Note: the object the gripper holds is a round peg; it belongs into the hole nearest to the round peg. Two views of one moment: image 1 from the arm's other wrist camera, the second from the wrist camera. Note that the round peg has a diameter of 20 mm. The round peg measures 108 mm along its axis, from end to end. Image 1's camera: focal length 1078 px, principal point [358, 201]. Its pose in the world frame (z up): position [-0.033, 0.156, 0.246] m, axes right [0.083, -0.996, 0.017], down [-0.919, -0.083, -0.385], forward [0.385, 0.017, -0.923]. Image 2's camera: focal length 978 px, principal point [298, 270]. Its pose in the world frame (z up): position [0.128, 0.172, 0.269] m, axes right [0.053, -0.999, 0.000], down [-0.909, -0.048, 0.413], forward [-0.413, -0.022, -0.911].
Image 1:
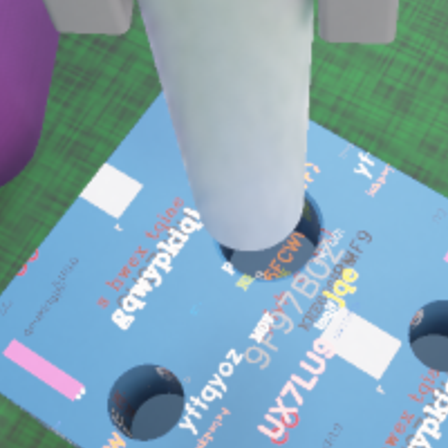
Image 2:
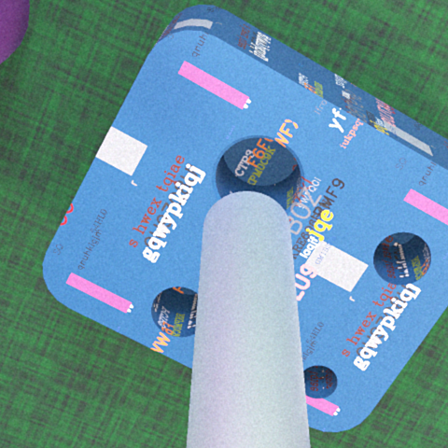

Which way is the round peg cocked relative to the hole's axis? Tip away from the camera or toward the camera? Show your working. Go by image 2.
Tip at [246, 230]
50 mm back along its center line: [247, 356]
If it were straight, that would be at [233, 334]
The difference has a component of 21.5 px away from the camera
At about 4.79 px/mm, that's 21.5 / 4.79 = 4.5 mm
Its tail end leans asin(4.5 / 50) = 5° that way, so its tip points toward the camera
Answer: Toward
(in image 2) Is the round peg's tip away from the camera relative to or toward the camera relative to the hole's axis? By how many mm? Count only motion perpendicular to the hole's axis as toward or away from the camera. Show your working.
Image 2: tip at [246, 230], hole at [258, 180]
Image 1: tip at [250, 199], hole at [268, 229]
Let g be the gap along the axis, d the offset away from image 2's camera, and s the offset to the right in image 2
s ≈ -1.2 mm
In image 2 it looks 11.8 mm out along the axis: 0.33 g + 0.94 d + 0.01 s = 11.8
In image 1 it looks 6.1 mm out along the axis: 0.37 g - 0.87 d - 0.32 s = 6.1
Solving: g = 24.6 mm, d = 3.9 mm
Answer: Away, 3.9 mm
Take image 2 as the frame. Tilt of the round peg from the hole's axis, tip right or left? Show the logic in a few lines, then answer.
Tip at [246, 230]
50 mm back along its center line: [247, 356]
If it were straight, that would be at [233, 334]
The difference has a component of 16.9 px right
At about 5.46 px/mm, that's 16.9 / 5.46 = 3.1 mm
Its tail end leans asin(3.1 / 50) = 4° that way, so its tip points left
Answer: Left
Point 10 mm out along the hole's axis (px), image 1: [265, 211]
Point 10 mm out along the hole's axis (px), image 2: [256, 193]
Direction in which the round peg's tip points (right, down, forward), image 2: [-0.05, -0.50, 0.87]
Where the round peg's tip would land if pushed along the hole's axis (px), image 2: [251, 193]
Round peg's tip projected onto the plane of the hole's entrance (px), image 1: [259, 245]
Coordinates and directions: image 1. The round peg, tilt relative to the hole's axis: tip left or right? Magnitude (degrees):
Left, 1°
